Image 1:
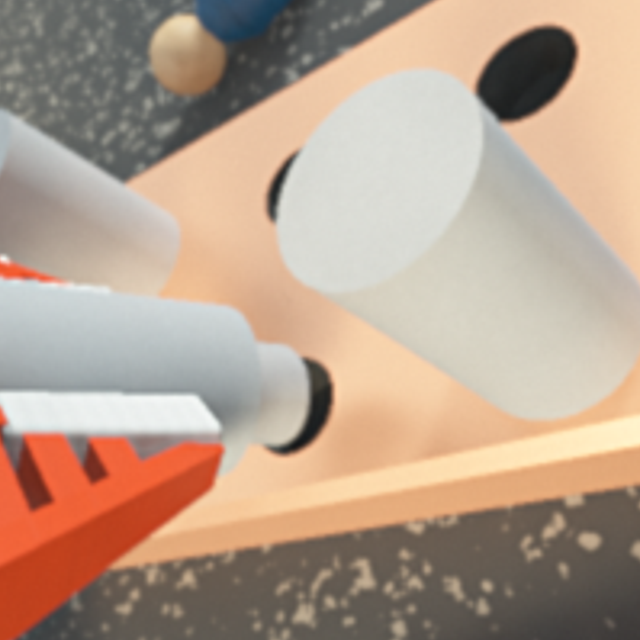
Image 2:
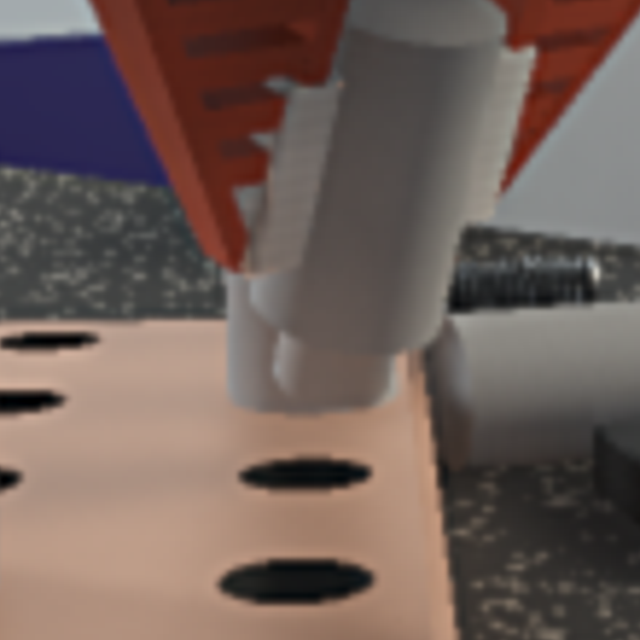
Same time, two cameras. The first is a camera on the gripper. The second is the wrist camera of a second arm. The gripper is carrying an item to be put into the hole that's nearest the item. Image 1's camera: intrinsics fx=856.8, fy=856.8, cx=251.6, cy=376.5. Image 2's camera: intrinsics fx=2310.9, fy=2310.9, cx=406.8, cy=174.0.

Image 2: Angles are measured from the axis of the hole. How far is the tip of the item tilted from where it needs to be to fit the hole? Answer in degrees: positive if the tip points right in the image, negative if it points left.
-11°
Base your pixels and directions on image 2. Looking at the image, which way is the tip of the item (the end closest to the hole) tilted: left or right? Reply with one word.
left
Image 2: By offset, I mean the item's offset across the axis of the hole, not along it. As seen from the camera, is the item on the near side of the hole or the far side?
far
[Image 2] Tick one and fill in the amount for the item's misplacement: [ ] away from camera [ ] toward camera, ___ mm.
Away from camera, 5 mm
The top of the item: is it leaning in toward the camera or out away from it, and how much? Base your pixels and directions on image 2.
In toward the camera, 18 degrees
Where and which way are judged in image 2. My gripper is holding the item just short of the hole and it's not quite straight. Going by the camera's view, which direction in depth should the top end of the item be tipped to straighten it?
Away from the camera
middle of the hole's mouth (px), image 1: (293, 406)
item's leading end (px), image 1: (281, 395)
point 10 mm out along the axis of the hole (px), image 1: (237, 379)
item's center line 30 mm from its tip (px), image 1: (13, 379)
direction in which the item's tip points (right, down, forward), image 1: [0.85, 0.06, 0.52]
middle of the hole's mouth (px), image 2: (305, 474)
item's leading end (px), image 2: (330, 381)
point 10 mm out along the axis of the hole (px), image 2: (303, 370)
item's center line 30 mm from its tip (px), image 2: (387, 98)
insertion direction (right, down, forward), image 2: [0.02, 0.99, 0.13]
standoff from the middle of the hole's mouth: 8 mm
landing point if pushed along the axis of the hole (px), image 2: (332, 460)
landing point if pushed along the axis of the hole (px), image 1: (324, 416)
